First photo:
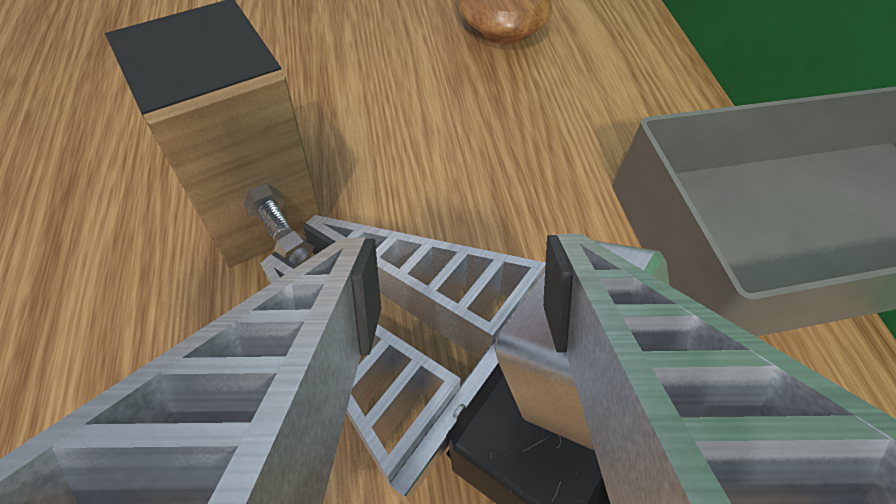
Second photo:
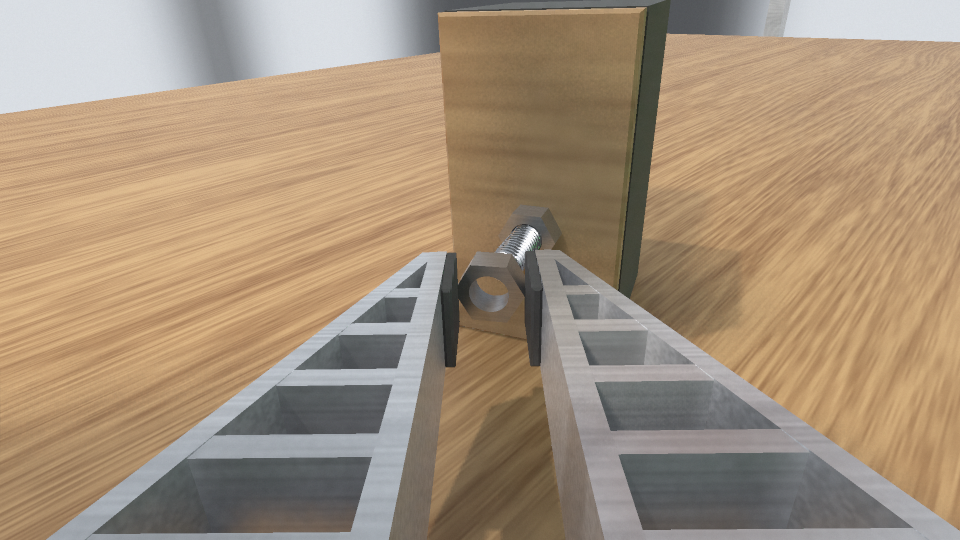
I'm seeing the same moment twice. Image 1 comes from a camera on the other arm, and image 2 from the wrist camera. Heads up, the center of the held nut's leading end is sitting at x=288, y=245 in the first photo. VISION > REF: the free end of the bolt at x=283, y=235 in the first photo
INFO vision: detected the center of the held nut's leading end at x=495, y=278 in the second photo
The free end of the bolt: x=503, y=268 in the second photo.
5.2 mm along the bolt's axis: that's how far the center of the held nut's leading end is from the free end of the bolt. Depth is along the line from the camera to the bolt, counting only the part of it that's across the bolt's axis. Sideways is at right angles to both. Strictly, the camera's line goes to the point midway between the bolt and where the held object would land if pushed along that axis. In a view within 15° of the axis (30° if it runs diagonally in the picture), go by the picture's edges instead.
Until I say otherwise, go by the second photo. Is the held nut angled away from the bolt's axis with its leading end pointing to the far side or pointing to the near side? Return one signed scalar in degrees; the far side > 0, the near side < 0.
7.0

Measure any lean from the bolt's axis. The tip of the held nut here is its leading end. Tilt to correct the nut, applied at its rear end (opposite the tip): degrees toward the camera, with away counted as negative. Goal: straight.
-7.0°

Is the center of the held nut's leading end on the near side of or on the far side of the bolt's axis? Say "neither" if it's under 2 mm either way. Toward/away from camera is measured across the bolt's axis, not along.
neither
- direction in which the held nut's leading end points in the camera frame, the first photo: [-0.68, -0.62, 0.39]
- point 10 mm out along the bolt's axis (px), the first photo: x=293, y=254

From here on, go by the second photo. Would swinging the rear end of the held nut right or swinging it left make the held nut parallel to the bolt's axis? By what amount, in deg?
left, 8.2°

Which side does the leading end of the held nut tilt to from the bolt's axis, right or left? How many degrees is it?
left, 8.2°
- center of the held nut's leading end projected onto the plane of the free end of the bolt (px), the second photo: x=503, y=268
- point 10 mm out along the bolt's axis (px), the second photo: x=486, y=289
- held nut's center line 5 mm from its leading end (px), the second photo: x=490, y=290
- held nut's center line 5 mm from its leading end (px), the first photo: x=295, y=253
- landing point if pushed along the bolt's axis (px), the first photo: x=283, y=235
